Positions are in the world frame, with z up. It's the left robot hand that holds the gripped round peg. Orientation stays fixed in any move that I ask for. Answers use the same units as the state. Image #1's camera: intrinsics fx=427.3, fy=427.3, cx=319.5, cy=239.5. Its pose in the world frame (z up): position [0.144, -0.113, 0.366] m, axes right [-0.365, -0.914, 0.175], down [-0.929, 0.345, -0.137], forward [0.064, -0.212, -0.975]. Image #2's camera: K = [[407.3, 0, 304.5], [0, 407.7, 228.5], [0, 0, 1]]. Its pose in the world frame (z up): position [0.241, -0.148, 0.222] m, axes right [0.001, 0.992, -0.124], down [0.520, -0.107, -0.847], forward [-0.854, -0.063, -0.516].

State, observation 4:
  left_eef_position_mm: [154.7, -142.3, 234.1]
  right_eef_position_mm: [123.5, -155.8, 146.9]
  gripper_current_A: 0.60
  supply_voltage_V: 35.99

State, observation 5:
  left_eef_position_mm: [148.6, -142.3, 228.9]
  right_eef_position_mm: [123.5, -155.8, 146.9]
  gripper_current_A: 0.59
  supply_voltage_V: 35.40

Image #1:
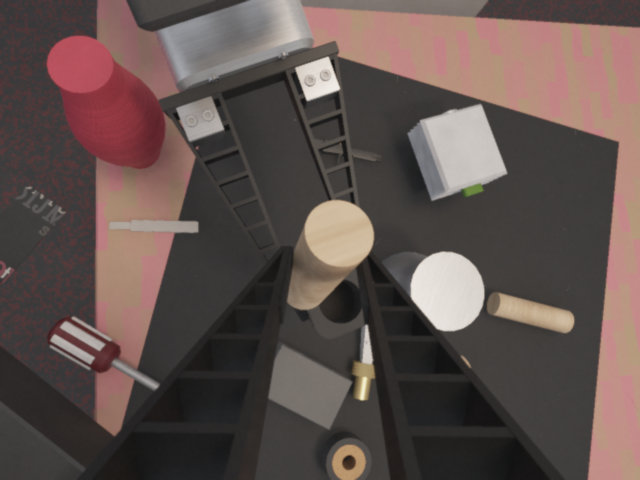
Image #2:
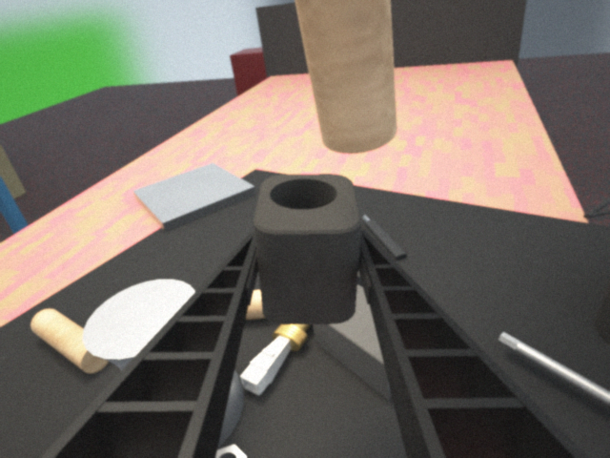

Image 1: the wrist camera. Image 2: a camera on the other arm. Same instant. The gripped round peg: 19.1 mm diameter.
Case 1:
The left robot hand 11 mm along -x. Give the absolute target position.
[137.6, -142.3, 228.9]
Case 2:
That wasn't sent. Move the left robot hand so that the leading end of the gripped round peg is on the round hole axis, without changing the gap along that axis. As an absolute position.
[135.6, -156.7, 230.6]
